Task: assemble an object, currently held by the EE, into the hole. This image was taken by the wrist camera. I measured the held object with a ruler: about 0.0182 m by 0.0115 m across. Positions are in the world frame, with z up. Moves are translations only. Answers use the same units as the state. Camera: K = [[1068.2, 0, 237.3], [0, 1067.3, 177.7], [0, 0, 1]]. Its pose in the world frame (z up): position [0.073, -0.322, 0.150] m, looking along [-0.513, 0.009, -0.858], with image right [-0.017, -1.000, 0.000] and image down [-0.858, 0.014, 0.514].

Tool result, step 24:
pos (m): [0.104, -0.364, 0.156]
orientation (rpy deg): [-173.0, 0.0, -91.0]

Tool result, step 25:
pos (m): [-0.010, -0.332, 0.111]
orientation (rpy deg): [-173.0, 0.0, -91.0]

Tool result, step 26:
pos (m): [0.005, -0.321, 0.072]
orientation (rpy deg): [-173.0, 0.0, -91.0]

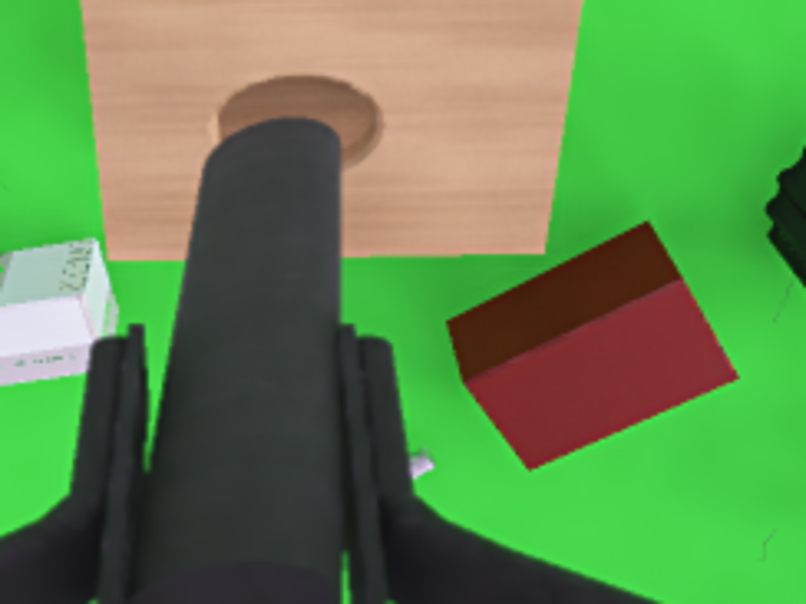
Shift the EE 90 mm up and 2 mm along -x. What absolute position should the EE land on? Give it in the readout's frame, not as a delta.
[0.003, -0.321, 0.162]
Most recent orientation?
[-173.0, 0.0, -91.0]
